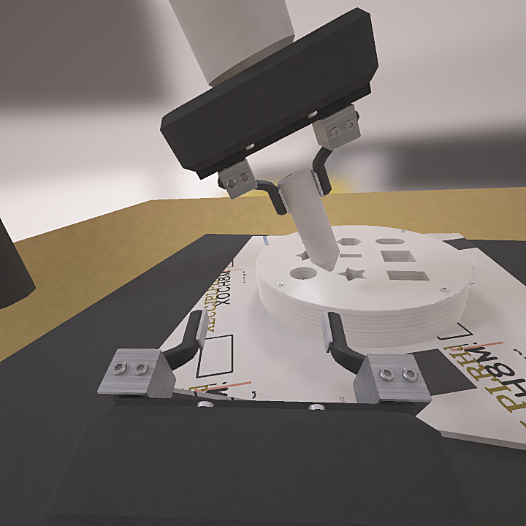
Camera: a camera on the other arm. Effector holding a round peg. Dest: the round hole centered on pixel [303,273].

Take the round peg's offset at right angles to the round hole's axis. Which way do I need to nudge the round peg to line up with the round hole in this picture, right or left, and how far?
Left, 22.2 mm

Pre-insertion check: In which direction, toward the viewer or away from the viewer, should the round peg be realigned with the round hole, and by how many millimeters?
Away from the viewer, 42.0 mm

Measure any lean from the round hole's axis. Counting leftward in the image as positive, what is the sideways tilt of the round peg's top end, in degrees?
19°

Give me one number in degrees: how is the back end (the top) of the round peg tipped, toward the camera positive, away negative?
+5°
